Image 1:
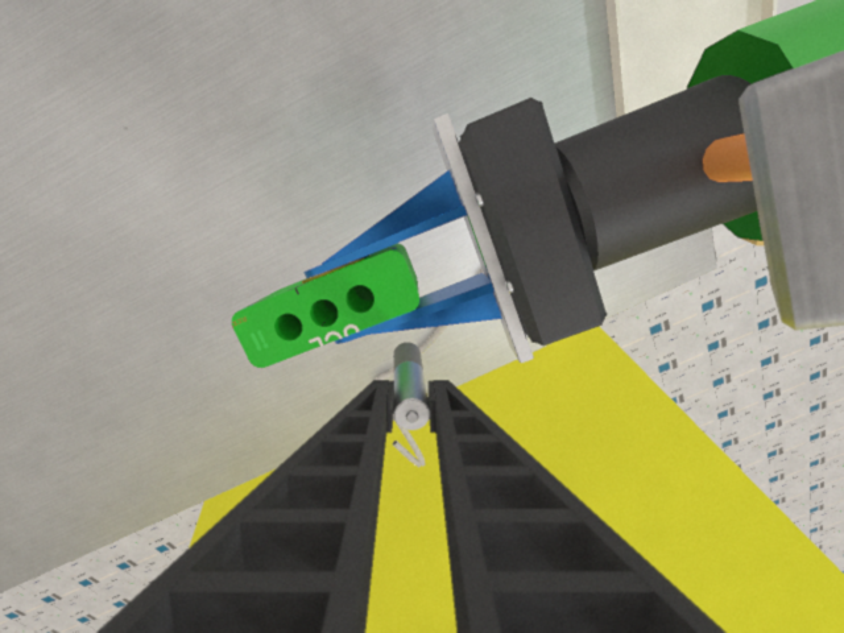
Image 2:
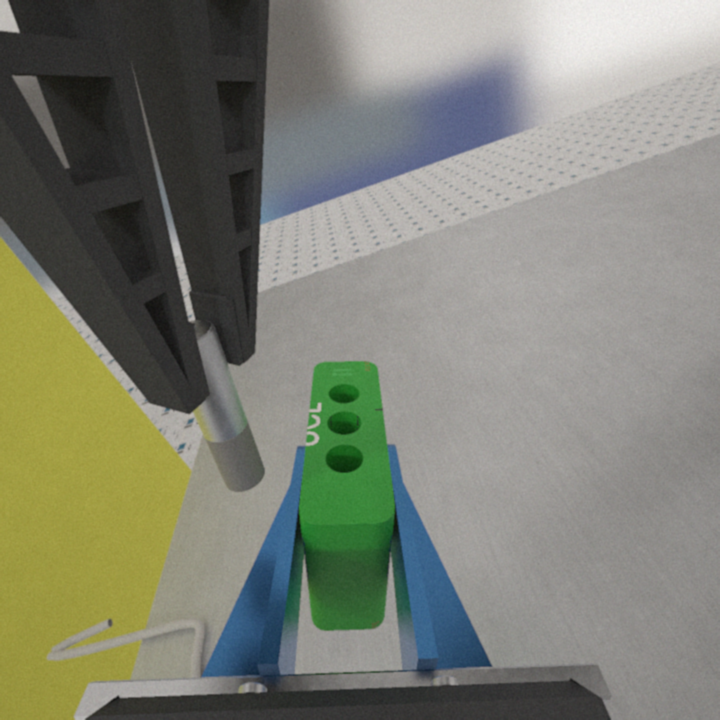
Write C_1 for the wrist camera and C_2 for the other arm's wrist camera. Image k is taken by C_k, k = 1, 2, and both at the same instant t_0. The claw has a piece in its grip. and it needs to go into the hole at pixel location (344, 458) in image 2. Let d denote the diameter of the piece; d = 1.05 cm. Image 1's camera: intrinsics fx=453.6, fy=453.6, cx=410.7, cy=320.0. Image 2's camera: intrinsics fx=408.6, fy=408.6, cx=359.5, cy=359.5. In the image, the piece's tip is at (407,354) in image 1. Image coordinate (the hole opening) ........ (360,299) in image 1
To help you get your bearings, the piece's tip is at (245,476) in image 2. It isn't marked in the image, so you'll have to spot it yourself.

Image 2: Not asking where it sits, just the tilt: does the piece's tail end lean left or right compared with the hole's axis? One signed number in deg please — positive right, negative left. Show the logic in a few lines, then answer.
Tip at (245,476)
30 mm back along its center line: (209,385)
If it were straight, that would be at (225,385)
The difference has a component of 17.3 px left
At about 4.73 px/mm, that's 17.3 / 4.73 = 3.7 mm
Its tail end leans asin(3.7 / 30) = 7° that way, so its tip points right
So: -7
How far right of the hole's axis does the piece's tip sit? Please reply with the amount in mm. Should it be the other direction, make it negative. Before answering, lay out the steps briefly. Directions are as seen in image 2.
Tip at (245,476), hole at (344,458)
Gap along the axis ≈ 3.3 mm
Pushed straight in, it lands at (247,485)
Its miss has a component of 99.4 px left
Scale that way ≈ 3.68 px/mm
Offset = 99.4 / 3.68 = 27.0 mm
So: -27.0
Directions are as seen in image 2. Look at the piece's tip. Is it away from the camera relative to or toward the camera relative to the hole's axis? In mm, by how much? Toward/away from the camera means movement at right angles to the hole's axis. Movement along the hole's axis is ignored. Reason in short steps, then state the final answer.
Tip at (245,476), hole at (344,458)
Gap along the axis ≈ 3.3 mm
Pushed straight in, it lands at (247,485)
Its miss has a component of 11.8 px toward the camera
Scale that way ≈ 2.78 px/mm
Offset = 11.8 / 2.78 = 4.2 mm
So: Toward, 4.2 mm
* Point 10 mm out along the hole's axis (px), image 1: (357,303)
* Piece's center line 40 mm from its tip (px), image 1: (411,408)
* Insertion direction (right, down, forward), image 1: [0.00, -0.22, 0.98]
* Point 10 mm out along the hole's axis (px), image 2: (344,432)
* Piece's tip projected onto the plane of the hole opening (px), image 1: (407,352)
